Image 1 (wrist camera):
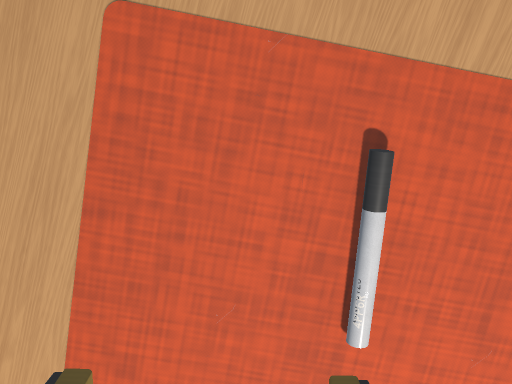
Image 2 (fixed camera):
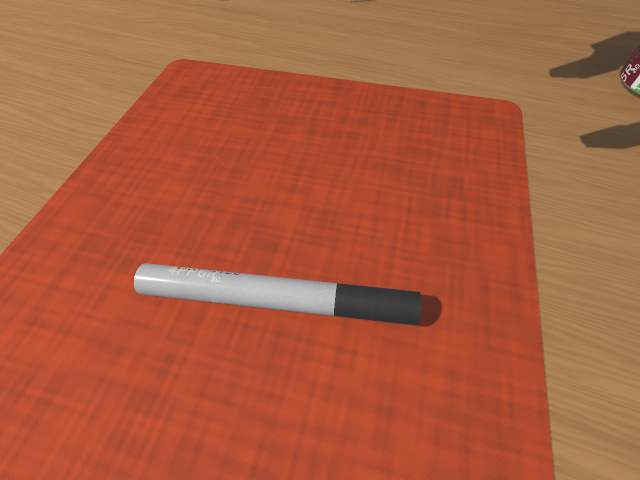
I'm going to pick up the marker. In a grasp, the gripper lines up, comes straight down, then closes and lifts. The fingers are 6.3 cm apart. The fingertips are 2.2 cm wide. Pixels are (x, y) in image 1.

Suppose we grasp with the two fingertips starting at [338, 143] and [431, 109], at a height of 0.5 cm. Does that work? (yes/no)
no
